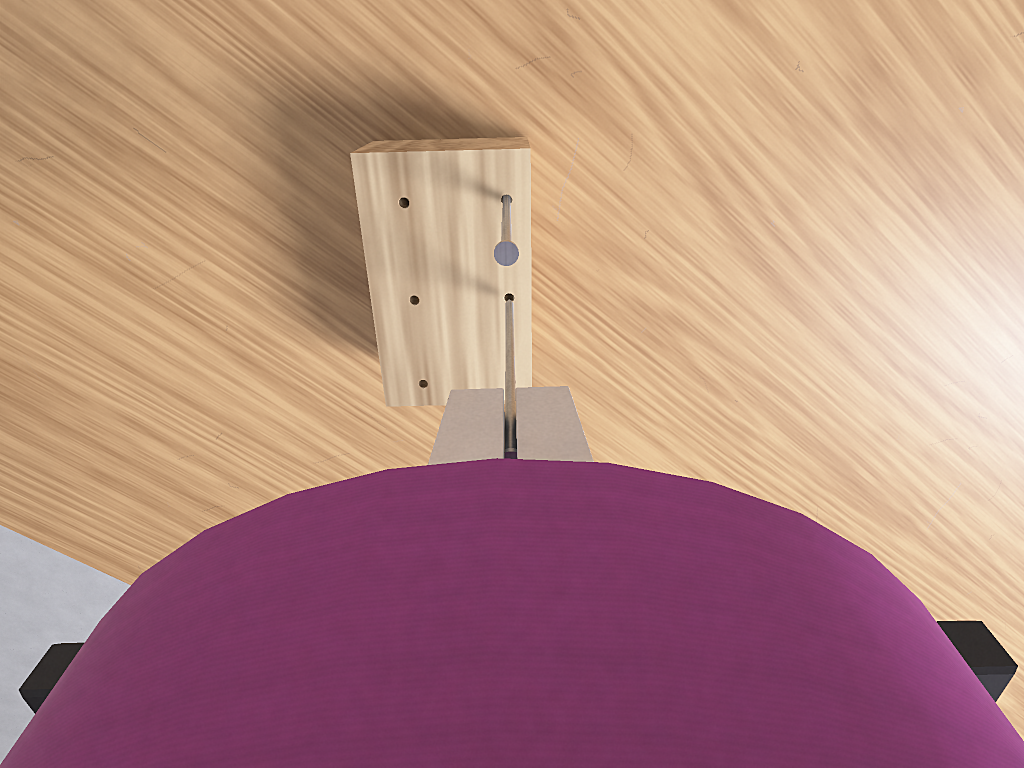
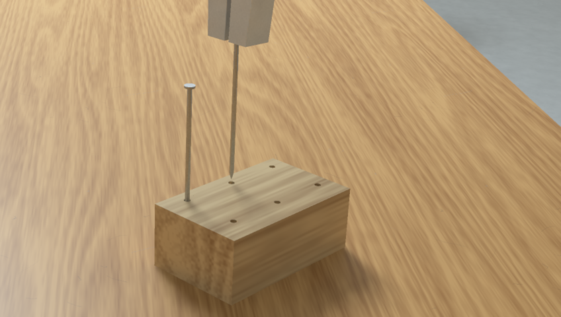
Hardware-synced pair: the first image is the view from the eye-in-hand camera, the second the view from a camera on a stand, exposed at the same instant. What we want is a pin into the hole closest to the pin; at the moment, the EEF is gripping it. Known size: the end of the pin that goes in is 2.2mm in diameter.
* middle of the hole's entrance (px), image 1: (508, 298)
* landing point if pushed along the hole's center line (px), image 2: (231, 182)
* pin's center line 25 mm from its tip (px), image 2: (233, 127)
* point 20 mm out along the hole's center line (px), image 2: (233, 141)
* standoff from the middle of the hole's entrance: 2 mm
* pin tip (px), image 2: (231, 178)
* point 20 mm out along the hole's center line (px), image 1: (509, 323)

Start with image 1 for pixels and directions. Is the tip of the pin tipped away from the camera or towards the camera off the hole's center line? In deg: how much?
0 deg

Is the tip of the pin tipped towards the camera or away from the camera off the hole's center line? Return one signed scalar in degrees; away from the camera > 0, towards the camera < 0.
0
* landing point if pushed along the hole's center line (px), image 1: (509, 297)
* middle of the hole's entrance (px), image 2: (231, 182)
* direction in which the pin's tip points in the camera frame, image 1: [0.00, -0.47, 0.88]
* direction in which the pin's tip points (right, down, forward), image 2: [-0.05, 0.92, 0.39]
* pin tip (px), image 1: (509, 299)

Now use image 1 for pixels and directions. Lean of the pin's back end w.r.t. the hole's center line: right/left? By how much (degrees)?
0 deg

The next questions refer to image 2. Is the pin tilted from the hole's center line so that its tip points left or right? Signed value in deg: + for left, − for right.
0
